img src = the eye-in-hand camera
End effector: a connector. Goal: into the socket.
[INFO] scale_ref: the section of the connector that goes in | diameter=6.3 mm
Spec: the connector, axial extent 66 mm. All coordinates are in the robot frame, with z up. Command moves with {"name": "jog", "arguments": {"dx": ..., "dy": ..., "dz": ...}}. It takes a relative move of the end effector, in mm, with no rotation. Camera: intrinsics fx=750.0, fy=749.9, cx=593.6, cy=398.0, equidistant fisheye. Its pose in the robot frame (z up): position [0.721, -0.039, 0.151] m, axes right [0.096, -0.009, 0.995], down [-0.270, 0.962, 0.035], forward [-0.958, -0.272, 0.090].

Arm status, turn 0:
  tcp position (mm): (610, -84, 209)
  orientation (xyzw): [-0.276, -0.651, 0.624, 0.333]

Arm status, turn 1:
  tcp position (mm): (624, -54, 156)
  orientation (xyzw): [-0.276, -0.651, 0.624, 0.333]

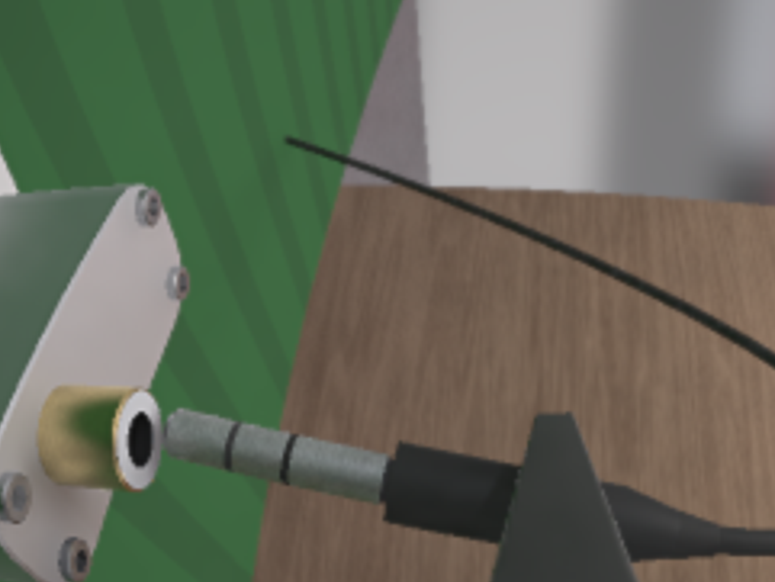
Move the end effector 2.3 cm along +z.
{"name": "jog", "arguments": {"dx": 0, "dy": 0, "dz": 23}}

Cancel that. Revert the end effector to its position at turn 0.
{"name": "jog", "arguments": {"dx": -14, "dy": -30, "dz": 53}}

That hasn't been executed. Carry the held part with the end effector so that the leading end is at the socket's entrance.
{"name": "jog", "arguments": {"dx": 4, "dy": 2, "dz": -2}}
